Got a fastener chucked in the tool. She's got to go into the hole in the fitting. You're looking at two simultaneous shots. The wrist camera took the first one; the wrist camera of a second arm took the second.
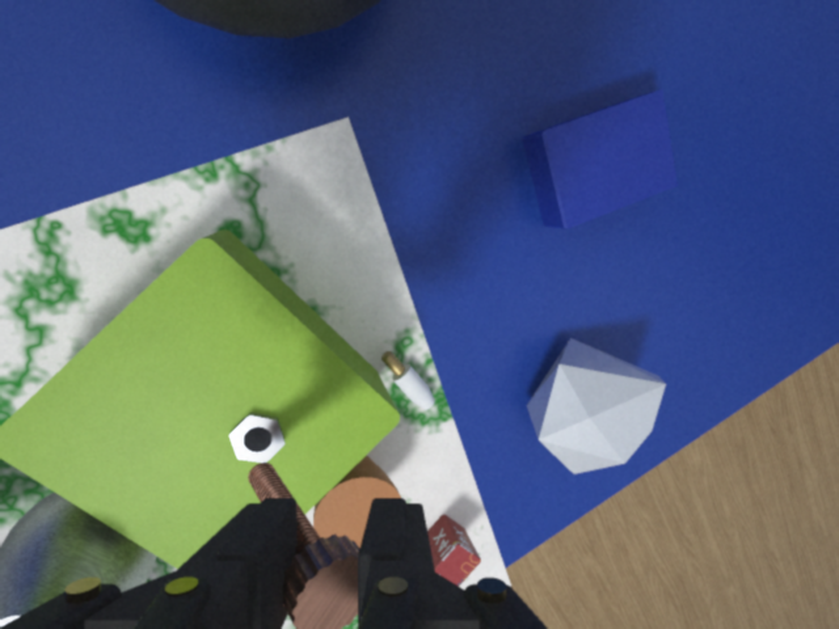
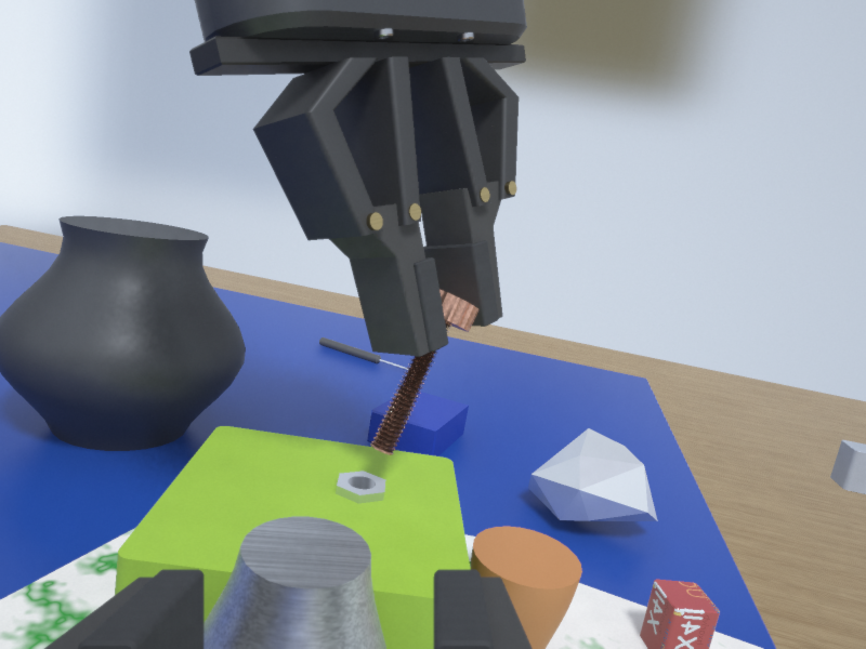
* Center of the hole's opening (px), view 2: x=361, y=482
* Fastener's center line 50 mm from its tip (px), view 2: x=447, y=304
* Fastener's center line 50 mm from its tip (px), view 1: x=331, y=589
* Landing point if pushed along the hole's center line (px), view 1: x=263, y=452
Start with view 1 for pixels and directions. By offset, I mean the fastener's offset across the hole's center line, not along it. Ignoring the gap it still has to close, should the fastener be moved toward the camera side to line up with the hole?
Yes
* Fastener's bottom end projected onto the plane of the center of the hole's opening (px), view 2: x=375, y=487
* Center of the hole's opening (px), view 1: x=257, y=439
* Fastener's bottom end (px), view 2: x=381, y=450
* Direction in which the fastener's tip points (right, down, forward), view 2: [-0.41, 0.91, -0.04]
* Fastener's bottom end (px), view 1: x=260, y=473
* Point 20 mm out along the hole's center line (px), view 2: x=371, y=423
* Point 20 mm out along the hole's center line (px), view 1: x=253, y=472
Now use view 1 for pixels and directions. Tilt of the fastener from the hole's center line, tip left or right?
Left
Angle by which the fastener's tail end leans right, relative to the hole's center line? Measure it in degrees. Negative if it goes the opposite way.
20
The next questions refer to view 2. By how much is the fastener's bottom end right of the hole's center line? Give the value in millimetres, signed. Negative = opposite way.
4.5
